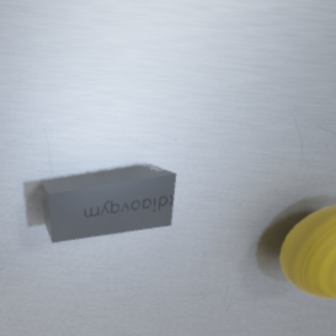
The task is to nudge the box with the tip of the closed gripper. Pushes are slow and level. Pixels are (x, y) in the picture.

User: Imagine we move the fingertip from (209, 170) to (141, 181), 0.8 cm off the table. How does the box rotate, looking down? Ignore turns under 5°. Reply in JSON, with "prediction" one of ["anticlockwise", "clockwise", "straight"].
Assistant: {"prediction": "straight"}
